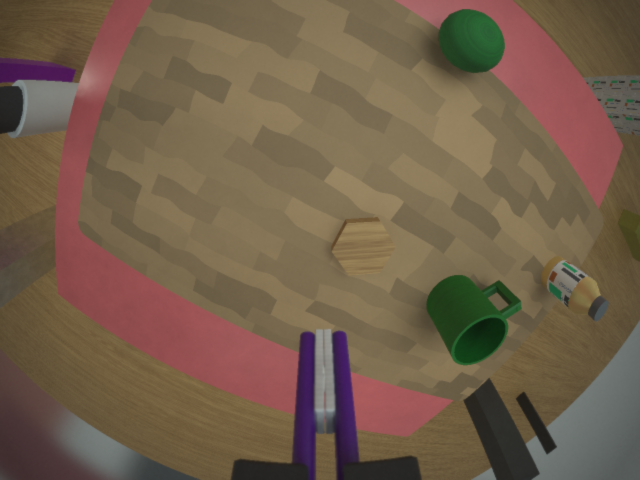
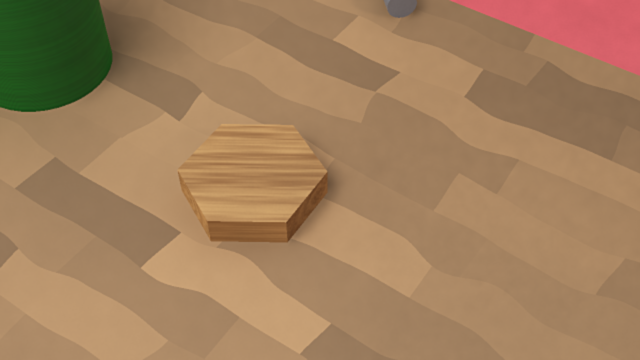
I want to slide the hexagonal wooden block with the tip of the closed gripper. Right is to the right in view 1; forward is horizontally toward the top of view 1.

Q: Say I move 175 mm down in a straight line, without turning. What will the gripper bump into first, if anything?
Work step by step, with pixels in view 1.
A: Path of the gripper's tip: (323, 344) to (320, 206)
Height above the table: 196 mm to 21 mm
Nothing is in the way.
Answer: Nothing
